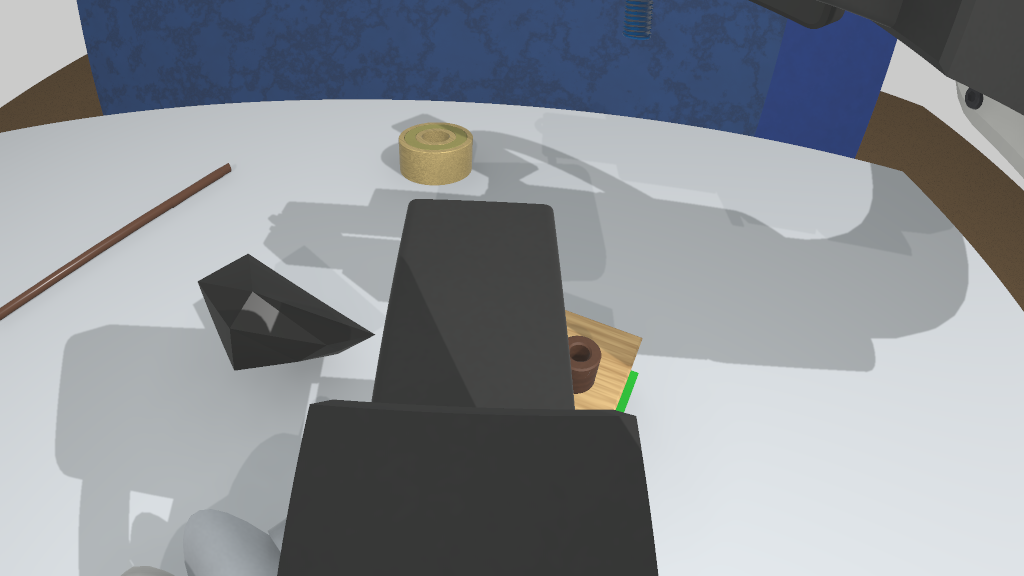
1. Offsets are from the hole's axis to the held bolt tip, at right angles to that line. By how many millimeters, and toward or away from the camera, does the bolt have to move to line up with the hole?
1.5 mm toward the camera.
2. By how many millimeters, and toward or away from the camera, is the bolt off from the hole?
1.5 mm away from the camera.
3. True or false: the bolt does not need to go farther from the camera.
True
